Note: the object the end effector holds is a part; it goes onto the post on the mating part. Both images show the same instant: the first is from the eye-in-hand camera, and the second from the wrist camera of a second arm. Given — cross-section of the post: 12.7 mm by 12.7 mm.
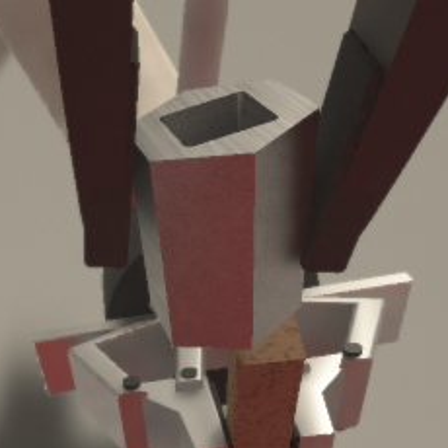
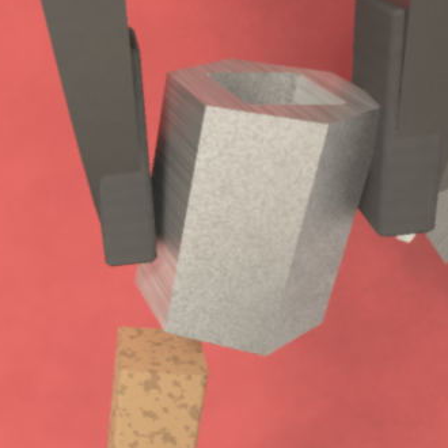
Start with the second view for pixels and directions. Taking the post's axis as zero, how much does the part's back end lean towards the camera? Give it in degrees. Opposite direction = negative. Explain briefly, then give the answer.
Leading end at [225, 303]
30 mm back along its center line: [270, 101]
If it were straight, that would be at [259, 98]
The difference has a component of 2.4 px towards the camera
At about 1.94 px/mm, that's 2.4 / 1.94 = 1.2 mm
Its back end leans asin(1.2 / 30) = 2° that way, so its leading end points away from the camera
So: 2

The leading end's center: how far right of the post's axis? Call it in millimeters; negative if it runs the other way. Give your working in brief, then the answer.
Leading end at [225, 303], post at [161, 349]
Gap along the axis ≈ 8.8 mm
Pushed straight on, it lands at [216, 353]
Its miss has a component of 55.5 px right
Scale that way ≈ 6.76 px/mm
Offset = 55.5 / 6.76 = 8.2 mm
So: 8.2

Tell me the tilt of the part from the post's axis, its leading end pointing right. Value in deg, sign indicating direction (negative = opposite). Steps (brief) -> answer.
Leading end at [225, 303]
30 mm back along its center line: [270, 101]
If it were straight, that would be at [259, 98]
The difference has a component of 11.4 px right
At about 8.2 px/mm, that's 11.4 / 8.2 = 1.4 mm
Its back end leans asin(1.4 / 30) = 3° that way, so its leading end points left
So: -3

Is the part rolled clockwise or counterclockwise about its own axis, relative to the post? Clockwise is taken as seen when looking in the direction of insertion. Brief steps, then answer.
Across its leading end, its midline runs from [148, 307] to [298, 299]
Matched to the post, that would run from [145, 296] to [306, 310]
So it's rolled about 15° counterclockwise
So: counterclockwise

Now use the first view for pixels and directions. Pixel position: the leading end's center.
[222, 307]

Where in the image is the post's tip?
[266, 339]

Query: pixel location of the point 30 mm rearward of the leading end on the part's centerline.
[216, 131]

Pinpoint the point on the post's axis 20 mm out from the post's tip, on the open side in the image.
[275, 247]

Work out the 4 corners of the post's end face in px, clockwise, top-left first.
[228, 321], [294, 313], [307, 358], [236, 365]

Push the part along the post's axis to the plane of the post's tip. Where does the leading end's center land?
[222, 343]
